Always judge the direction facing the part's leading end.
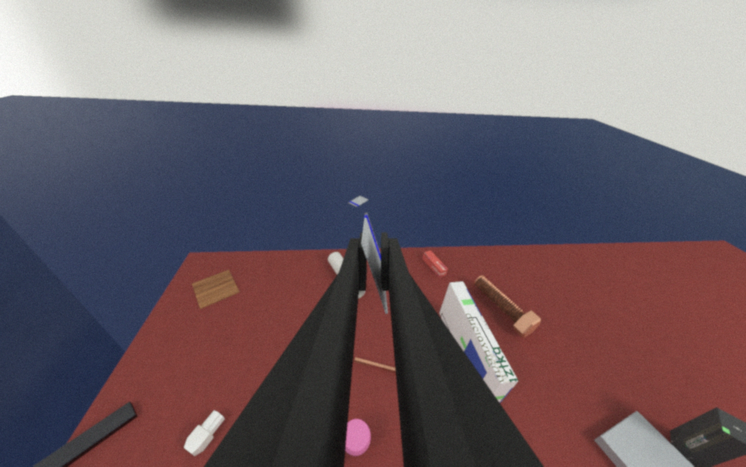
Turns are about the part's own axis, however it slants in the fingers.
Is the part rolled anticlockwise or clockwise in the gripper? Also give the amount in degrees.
Clockwise, 18 degrees
